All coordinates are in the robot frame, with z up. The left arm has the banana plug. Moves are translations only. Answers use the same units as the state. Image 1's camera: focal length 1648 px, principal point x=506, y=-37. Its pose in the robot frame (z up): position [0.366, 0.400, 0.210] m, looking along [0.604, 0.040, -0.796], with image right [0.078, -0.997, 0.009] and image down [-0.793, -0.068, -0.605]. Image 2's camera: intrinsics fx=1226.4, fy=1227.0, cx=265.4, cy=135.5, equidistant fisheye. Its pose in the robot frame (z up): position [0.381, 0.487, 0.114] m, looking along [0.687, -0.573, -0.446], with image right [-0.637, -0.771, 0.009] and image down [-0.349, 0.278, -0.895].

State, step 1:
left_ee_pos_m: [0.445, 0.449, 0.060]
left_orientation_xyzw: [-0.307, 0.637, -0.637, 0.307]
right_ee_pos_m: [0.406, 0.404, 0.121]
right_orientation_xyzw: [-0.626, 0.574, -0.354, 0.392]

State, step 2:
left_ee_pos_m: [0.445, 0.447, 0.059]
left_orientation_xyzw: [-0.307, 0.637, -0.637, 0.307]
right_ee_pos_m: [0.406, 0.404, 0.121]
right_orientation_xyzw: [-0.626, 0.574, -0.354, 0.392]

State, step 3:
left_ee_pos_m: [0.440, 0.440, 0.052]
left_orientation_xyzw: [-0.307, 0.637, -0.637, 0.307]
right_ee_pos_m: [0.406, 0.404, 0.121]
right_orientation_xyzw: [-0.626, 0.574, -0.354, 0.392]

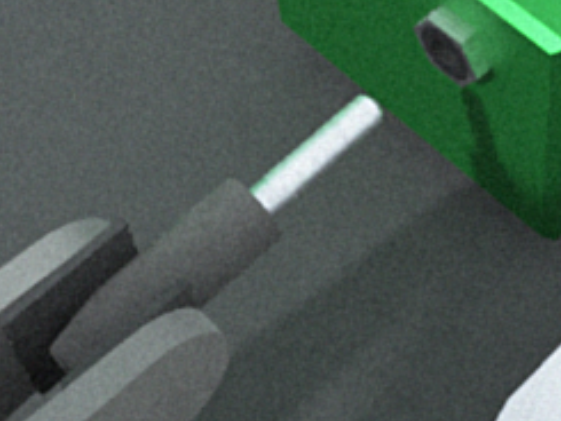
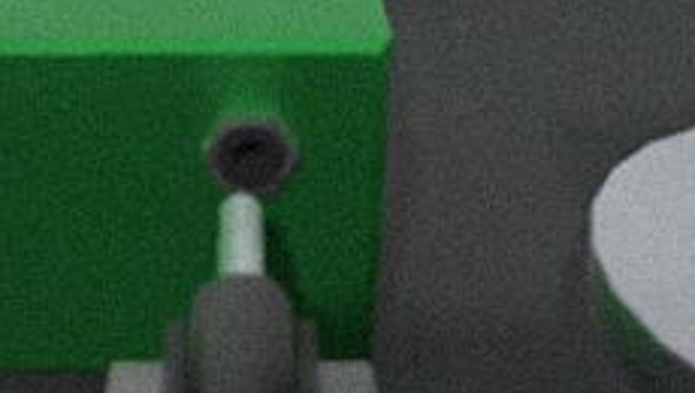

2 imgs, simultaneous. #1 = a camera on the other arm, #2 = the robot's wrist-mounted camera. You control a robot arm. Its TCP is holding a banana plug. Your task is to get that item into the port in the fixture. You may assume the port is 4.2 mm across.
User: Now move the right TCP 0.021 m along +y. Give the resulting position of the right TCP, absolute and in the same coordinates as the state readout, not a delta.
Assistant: [0.406, 0.425, 0.121]
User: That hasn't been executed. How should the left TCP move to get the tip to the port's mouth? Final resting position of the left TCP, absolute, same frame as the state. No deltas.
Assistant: [0.447, 0.433, 0.052]
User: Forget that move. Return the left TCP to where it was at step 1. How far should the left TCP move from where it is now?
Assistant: [0.005, 0.009, 0.008]
